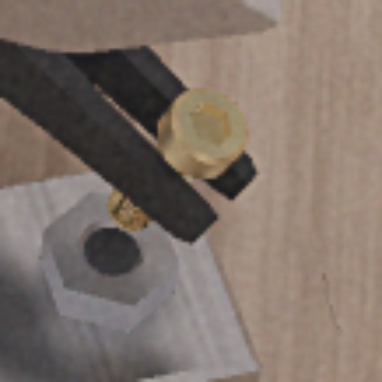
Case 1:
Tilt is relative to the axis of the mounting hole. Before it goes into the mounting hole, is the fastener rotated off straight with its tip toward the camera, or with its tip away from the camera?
It's rotated with its tip away from the camera.
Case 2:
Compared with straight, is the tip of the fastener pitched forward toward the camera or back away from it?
The tip is pitched back away from the camera.
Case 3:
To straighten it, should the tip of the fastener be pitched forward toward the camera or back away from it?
The tip should be pitched forward toward the camera.
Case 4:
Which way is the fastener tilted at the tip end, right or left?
Left
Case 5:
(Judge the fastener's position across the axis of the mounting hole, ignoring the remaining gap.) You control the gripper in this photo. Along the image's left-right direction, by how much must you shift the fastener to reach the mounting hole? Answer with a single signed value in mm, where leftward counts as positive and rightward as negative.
+0.9 mm
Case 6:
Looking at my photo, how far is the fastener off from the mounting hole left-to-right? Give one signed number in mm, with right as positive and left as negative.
+0.9 mm
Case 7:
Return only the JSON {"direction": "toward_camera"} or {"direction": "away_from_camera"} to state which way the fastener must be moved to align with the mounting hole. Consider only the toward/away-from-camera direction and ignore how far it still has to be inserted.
{"direction": "toward_camera"}
